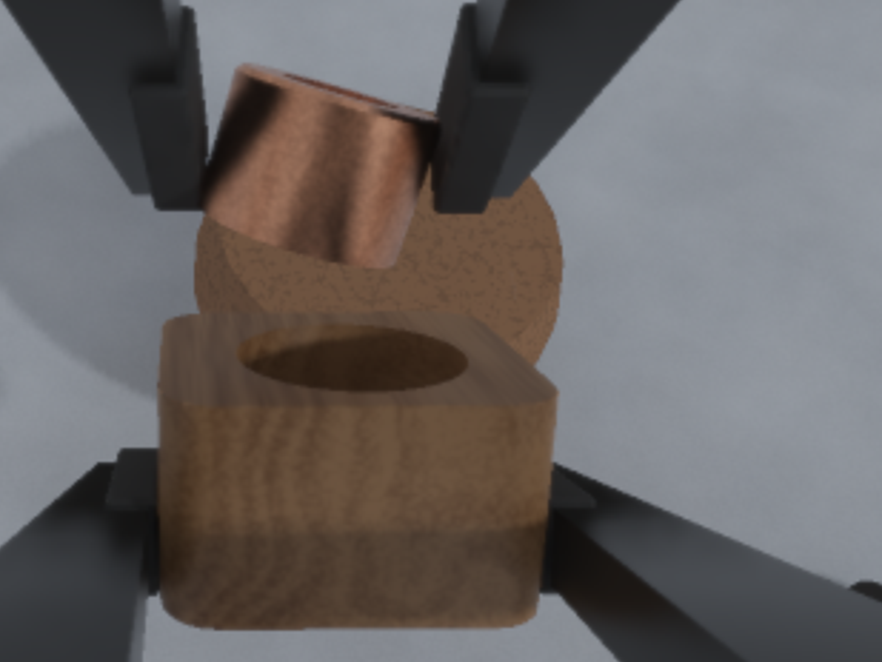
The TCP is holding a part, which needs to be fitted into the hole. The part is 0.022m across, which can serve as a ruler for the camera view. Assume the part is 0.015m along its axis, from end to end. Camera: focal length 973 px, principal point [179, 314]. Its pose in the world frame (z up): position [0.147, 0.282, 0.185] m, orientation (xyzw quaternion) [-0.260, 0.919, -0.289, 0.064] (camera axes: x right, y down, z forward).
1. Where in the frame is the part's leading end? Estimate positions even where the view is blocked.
[296, 230]
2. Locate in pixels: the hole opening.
[350, 354]
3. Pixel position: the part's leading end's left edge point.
[198, 200]
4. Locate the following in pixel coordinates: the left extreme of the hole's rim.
[236, 350]
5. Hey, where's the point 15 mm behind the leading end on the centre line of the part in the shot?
[340, 91]
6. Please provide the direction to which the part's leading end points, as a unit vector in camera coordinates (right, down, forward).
[-0.26, 0.92, 0.30]
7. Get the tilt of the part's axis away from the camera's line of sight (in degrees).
79 deg
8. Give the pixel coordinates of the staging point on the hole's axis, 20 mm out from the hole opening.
[357, 165]
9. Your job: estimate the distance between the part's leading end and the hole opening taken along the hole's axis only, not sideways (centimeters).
1.28 cm
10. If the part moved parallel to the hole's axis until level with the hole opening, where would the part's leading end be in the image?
[293, 344]
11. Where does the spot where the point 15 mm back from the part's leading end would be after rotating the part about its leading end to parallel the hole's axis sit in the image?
[299, 86]
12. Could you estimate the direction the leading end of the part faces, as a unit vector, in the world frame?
[-0.10, 0.62, -0.78]
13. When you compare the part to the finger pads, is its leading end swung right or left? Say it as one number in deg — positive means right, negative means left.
-16
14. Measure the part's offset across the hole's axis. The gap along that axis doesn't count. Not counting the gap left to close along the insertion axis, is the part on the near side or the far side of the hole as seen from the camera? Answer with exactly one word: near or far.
far
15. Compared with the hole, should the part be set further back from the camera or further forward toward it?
Further forward
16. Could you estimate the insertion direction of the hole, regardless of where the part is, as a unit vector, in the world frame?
[-0.36, 0.54, -0.76]
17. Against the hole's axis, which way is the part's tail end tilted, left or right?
right
